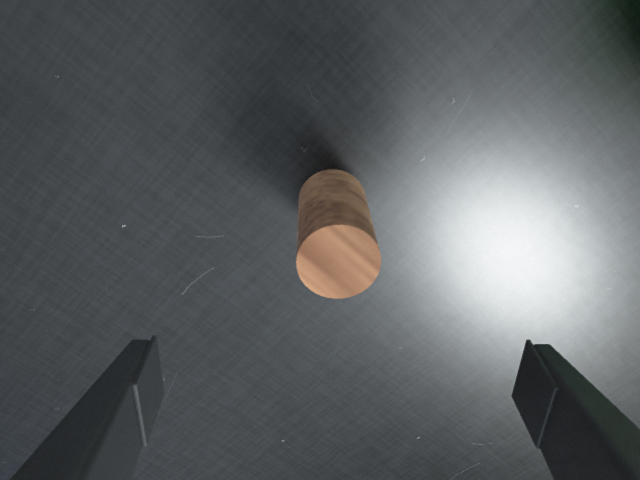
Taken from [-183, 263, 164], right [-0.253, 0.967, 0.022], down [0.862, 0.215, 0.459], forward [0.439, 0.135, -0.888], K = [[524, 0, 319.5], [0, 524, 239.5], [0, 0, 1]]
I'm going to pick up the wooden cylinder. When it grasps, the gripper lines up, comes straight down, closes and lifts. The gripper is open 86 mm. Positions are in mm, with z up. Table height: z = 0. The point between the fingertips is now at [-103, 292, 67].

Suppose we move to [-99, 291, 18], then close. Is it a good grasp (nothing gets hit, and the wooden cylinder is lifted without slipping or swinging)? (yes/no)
no

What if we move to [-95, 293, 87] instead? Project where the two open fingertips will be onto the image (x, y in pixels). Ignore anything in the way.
[139, 459] and [542, 461]

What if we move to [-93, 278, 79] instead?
[79, 423] and [463, 425]
